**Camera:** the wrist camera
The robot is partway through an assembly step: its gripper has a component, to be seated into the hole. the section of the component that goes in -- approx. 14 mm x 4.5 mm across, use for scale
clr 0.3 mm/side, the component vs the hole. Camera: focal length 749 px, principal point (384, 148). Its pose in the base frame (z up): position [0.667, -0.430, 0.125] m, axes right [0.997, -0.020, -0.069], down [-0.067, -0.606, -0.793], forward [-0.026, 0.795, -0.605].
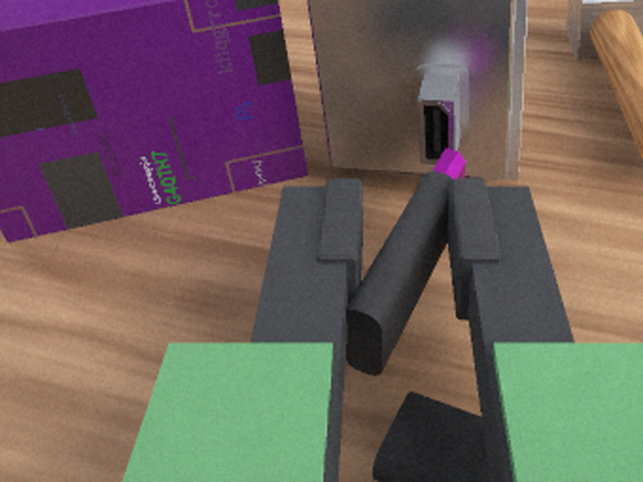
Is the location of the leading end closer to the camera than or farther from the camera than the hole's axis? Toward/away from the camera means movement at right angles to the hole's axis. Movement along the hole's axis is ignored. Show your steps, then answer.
Leading end at (454, 175), hole at (436, 133)
Gap along the axis ≈ 7.2 mm
Pushed straight in, it lands at (458, 154)
Its miss has a component of 16.2 px farther from the camera
Scale that way ≈ 3.61 px/mm
Offset = 16.2 / 3.61 = 4.5 mm
Answer: farther

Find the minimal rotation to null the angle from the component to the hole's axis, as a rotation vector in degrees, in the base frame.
[0, 0, 13]

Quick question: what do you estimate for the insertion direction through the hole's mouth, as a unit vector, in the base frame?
[0.21, 0.98, 0.00]

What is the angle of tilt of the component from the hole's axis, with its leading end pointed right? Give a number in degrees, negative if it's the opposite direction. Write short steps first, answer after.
Leading end at (454, 175)
30 mm back along its center line: (400, 273)
If it were straight, that would be at (435, 279)
The difference has a component of 35.2 px left
At about 5.48 px/mm, that's 35.2 / 5.48 = 6.4 mm
Its rear end leans asin(6.4 / 30) = 12° that way, so its leading end points right
Answer: 12

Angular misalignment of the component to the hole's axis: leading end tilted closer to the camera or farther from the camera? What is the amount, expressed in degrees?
2° closer

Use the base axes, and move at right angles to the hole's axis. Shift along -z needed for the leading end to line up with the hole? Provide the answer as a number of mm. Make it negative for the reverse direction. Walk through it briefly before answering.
Move right ≈ -5.6 mm, along [0.96, -0.21, -0.18]
Move farther from the camera ≈ -4.5 mm, along [-0.17, 0.04, -0.98]
z: -5.6 × -0.18 + -4.5 × -0.98 = 5.4 mm
Answer: -5.4

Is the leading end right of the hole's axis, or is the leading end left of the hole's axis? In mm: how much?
5.6 mm right

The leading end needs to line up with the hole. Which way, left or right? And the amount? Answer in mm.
5.6 mm left
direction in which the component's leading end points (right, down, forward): [0.40, -0.58, 0.71]
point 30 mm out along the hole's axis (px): (414, 228)
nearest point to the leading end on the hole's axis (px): (431, 153)
